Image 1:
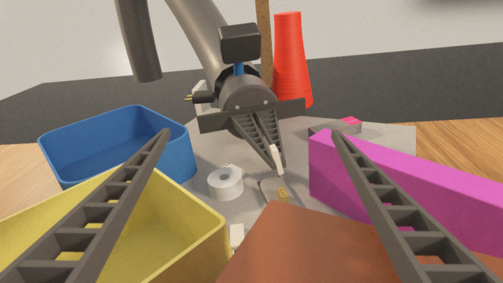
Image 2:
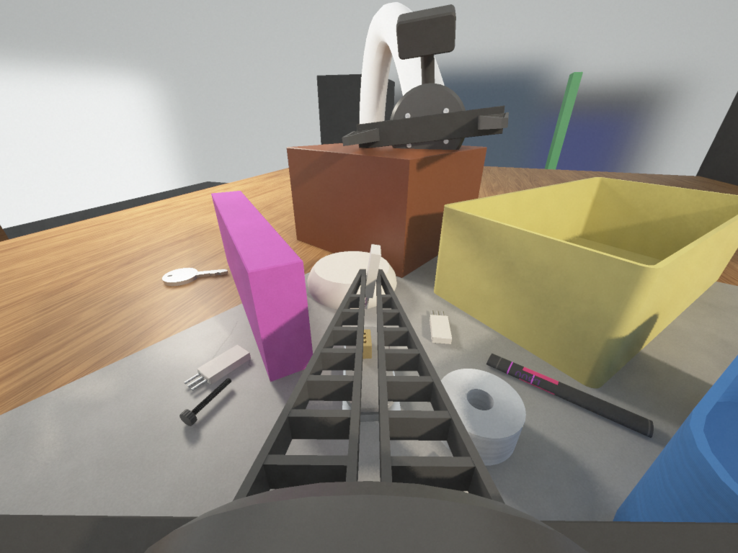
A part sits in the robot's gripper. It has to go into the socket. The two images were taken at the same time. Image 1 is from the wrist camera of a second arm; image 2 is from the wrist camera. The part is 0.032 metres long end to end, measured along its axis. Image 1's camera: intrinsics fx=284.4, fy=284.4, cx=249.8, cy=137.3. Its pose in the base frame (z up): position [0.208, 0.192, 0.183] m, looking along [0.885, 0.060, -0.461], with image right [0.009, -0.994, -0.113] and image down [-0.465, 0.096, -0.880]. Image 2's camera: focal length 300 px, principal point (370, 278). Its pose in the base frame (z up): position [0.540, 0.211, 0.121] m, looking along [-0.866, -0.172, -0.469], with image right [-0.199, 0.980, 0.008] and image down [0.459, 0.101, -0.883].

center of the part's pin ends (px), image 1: (281, 177)
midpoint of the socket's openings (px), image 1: (282, 191)
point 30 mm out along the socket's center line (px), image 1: (280, 164)
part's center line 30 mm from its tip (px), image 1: (274, 149)
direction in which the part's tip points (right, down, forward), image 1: [0.26, 0.84, 0.48]
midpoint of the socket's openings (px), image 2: (364, 337)
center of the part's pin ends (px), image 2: (366, 304)
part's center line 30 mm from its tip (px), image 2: (375, 252)
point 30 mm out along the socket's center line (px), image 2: (364, 289)
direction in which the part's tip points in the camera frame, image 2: [-0.16, 0.87, 0.46]
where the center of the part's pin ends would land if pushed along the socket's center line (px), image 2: (366, 333)
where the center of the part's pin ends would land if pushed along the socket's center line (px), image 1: (282, 194)

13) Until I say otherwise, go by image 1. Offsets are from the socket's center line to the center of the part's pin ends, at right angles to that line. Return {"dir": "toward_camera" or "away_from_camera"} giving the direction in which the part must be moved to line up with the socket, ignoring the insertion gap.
{"dir": "away_from_camera"}

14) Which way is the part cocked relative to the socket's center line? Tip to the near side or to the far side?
far side

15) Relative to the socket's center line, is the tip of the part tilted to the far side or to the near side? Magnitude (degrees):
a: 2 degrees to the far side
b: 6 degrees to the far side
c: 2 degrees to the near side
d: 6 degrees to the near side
a

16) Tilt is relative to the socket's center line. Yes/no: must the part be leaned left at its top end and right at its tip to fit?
no

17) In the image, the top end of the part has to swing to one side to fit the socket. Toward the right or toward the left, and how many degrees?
Toward the right, 8°

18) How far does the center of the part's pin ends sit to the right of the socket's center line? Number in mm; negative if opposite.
0.1

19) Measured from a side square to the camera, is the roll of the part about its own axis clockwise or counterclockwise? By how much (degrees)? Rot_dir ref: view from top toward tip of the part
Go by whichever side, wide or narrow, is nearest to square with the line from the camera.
Hard to tell from this view: somewhere between 19 degrees clockwise and 22 degrees counterclockwise. A closer look or another angle would help.
